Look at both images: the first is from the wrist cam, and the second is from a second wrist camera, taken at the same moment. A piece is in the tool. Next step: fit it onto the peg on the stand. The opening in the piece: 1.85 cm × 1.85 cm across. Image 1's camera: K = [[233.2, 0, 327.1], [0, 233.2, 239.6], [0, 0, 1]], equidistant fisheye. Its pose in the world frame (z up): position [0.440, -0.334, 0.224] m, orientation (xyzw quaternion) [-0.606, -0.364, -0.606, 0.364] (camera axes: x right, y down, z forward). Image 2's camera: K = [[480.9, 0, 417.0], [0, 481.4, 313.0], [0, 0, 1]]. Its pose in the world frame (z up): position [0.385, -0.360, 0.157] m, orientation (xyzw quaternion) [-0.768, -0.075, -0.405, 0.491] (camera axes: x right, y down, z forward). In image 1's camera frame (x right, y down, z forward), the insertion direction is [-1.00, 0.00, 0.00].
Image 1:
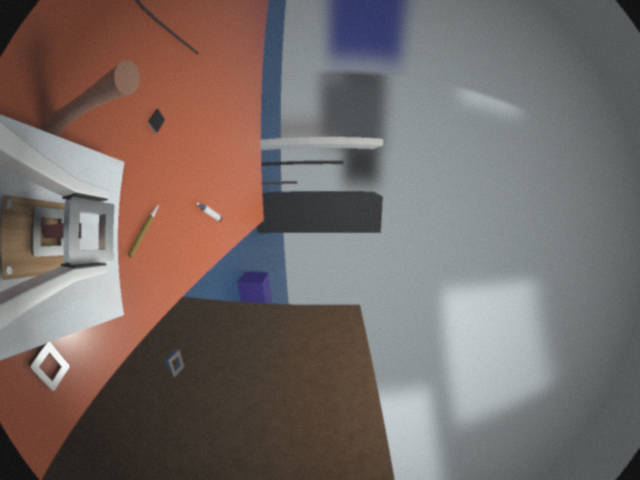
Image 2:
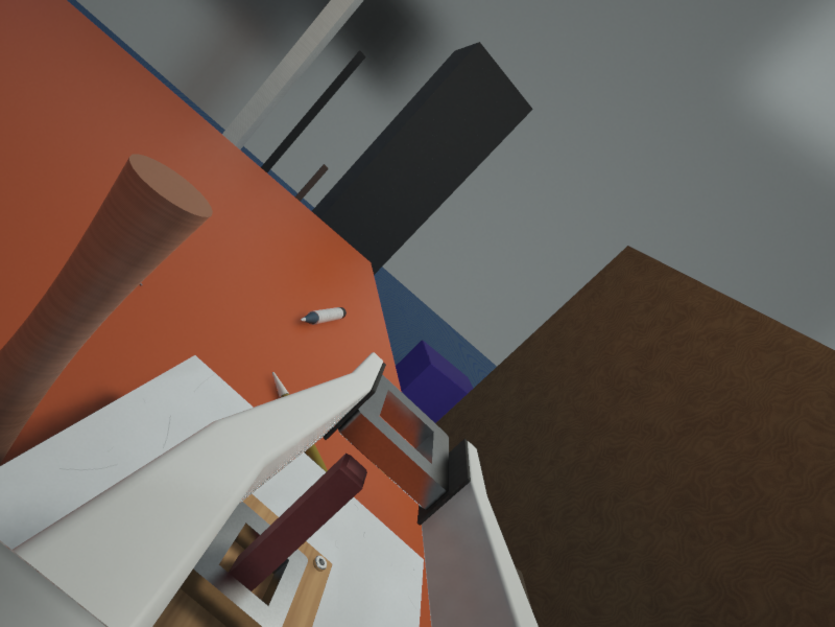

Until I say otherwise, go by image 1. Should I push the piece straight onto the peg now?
Yes. It's lined up and straight, so slide it straight on.
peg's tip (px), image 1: x=76, y=230
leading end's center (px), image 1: x=85, y=231
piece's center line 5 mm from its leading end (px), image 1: x=90, y=231
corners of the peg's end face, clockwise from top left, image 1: x=72, y=224, x=80, y=224, x=80, y=236, x=72, y=236
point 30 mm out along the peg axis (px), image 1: x=102, y=228
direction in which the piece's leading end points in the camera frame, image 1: [-1.00, 0.00, 0.00]
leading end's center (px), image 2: x=389, y=442
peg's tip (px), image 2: x=356, y=467
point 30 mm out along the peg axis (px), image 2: x=431, y=397
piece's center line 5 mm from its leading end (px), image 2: x=401, y=431
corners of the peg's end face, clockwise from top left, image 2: x=350, y=455, x=366, y=469, x=362, y=481, x=346, y=466
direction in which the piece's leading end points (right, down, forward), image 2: [-0.69, 0.70, 0.19]
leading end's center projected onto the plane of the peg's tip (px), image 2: x=359, y=470
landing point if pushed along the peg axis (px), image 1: x=76, y=232
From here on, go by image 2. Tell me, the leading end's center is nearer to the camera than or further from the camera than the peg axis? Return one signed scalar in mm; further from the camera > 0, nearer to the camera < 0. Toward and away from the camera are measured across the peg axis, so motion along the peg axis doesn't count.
0
